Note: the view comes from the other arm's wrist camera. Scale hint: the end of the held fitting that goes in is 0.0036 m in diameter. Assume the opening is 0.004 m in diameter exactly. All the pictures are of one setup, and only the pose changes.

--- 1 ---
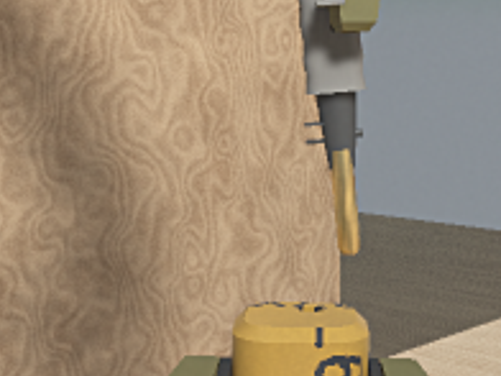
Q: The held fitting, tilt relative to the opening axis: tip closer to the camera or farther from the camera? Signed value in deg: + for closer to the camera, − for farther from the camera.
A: -2

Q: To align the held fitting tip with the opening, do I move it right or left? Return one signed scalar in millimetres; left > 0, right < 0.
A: 6.0

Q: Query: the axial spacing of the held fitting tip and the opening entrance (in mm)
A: 9.0

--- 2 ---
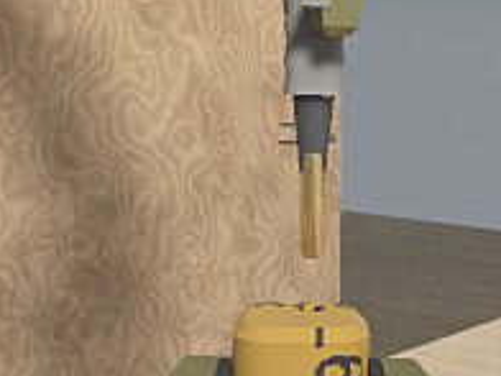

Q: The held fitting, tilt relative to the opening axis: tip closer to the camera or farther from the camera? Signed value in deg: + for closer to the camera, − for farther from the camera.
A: 0

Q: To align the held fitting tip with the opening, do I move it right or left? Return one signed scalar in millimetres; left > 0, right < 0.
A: 0.0

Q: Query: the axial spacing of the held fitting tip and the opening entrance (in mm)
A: 8.3

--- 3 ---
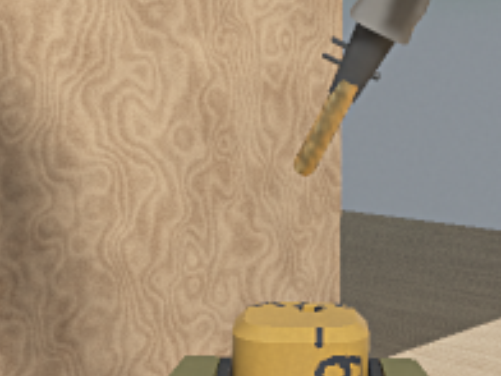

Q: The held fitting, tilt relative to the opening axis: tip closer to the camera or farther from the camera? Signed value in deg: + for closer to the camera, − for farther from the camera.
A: -19

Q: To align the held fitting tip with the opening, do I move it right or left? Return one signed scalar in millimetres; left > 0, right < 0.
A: -1.7

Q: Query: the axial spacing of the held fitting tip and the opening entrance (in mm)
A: 22.1
